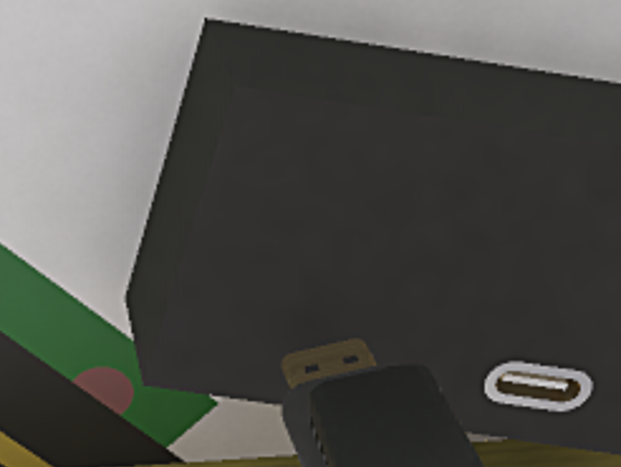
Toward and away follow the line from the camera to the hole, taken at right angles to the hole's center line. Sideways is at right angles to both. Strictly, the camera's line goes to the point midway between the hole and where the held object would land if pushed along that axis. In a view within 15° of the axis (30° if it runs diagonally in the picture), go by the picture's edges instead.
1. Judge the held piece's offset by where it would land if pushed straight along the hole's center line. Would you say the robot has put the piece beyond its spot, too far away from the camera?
No
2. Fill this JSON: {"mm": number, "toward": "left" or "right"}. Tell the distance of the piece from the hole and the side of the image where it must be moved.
{"mm": 16.6, "toward": "right"}
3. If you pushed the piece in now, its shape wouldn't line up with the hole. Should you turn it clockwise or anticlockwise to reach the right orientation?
Turn it clockwise.
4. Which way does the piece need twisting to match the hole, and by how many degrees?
Clockwise, 24°
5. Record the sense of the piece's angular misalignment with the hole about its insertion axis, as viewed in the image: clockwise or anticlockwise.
anticlockwise
